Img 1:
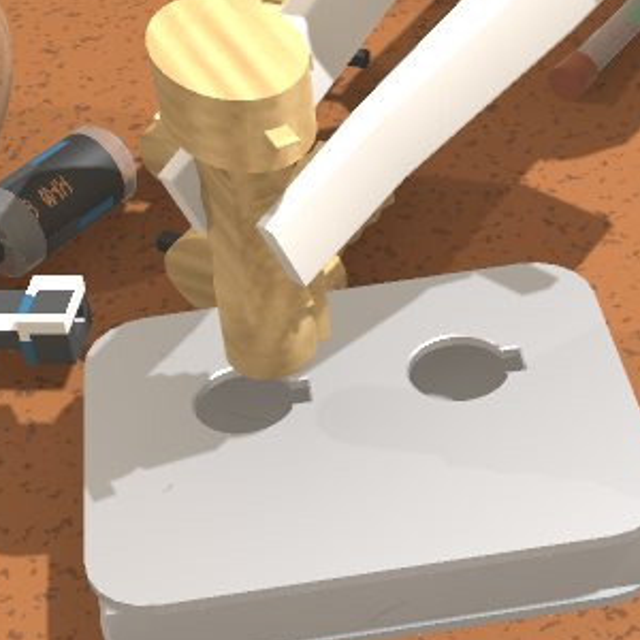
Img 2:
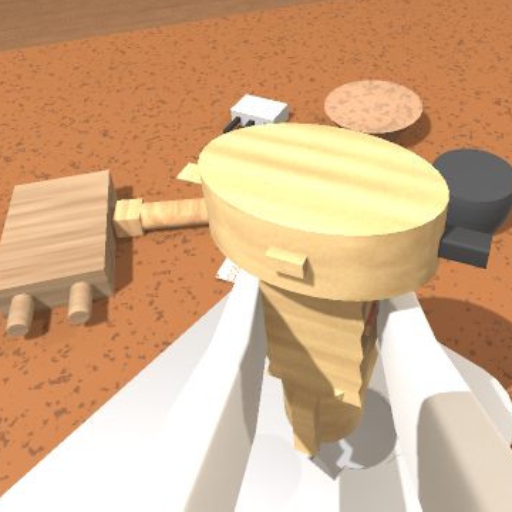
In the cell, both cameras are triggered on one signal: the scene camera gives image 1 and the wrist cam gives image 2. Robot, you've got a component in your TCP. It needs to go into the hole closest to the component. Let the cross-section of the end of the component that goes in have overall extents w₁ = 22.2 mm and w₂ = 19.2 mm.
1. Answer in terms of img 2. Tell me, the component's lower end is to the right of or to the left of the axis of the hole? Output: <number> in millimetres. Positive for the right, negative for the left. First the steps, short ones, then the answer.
Bottom at x=324, y=404, hole at x=354, y=423
Gap along the axis ≈ 14.9 mm
Pushed straight in, it lands at x=325, y=435
Its miss has a component of 29.6 px to the left
Scale that way ≈ 3.89 px/mm
Offset = 29.6 / 3.89 = 7.6 mm
Answer: -7.6
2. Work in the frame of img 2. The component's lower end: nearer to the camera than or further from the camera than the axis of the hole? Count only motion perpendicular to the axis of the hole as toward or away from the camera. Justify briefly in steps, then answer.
Img 2: bottom at x=324, y=404, hole at x=354, y=423
Img 1: bottom at x=271, y=351, hole at x=244, y=398
Let g be the gap along the axis, d the offset away from img 2's camera, and s the offset to the right in img 2
s ≈ -7.6 mm
In img 2 it looks 3.5 mm out along the axis: 0.46 g + 0.88 d + 0.04 s = 3.5
In img 1 it looks 8.6 mm out along the axis: 0.77 g - 0.36 d + 0.53 s = 8.6
Solving: g = 14.8 mm, d = -3.4 mm
Answer: Nearer
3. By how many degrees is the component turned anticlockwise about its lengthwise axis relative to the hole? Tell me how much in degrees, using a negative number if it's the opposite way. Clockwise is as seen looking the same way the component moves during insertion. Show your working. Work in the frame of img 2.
Across its bottom, its midline runs from x=289, y=392 to x=360, y=417
Matched to the hole, that would run from x=295, y=382 to x=355, y=427
So it's rolled about 18° anticlockwise
Answer: +18
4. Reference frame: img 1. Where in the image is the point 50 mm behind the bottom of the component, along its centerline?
x=241, y=148
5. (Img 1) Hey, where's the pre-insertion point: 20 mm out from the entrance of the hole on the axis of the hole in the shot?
x=232, y=325
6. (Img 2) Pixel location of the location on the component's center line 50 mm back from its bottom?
x=320, y=263
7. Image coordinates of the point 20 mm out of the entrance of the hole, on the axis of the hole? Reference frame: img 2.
x=356, y=380
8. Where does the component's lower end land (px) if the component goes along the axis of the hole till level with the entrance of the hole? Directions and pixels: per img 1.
x=280, y=405
